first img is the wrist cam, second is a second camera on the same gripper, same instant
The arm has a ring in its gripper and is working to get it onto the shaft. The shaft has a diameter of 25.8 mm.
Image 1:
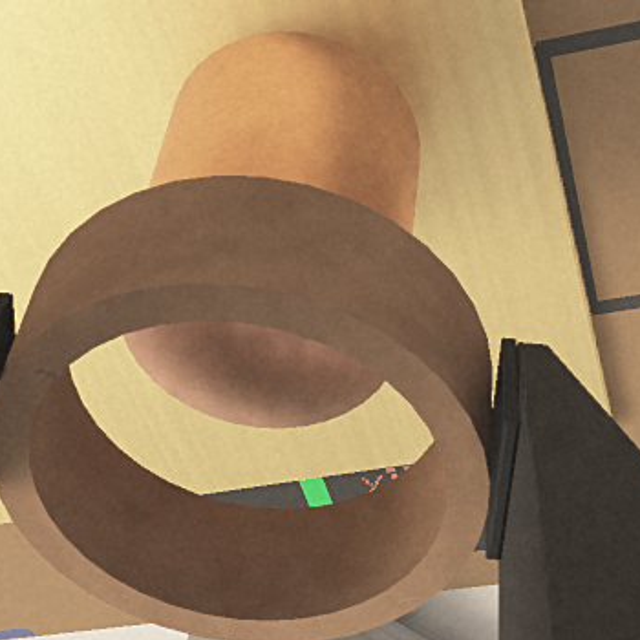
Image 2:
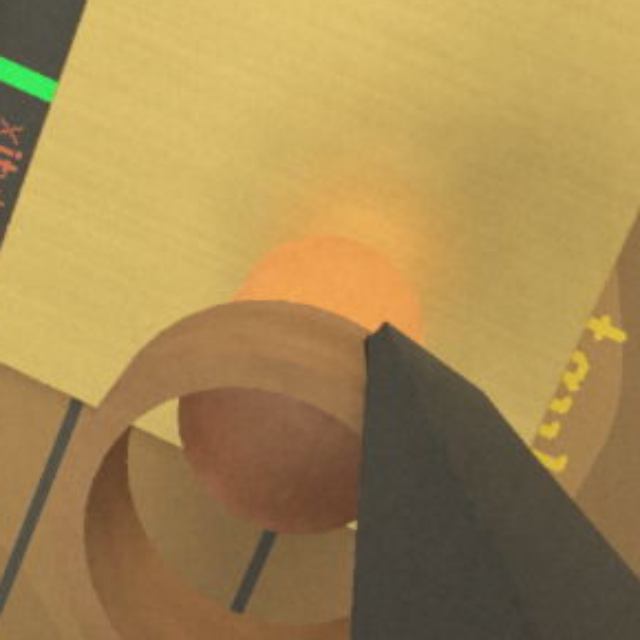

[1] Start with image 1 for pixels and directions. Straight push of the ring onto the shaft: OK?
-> Yes. It's lined up and straight, so push it straight on.
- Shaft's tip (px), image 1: [259, 323]
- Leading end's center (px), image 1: [259, 373]
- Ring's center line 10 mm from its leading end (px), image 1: [243, 455]
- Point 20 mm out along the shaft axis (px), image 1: [227, 483]
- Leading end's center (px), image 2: [277, 478]
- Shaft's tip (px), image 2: [288, 426]
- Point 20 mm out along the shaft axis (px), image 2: [249, 525]
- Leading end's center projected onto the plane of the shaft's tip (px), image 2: [291, 441]
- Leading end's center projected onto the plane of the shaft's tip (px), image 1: [271, 312]
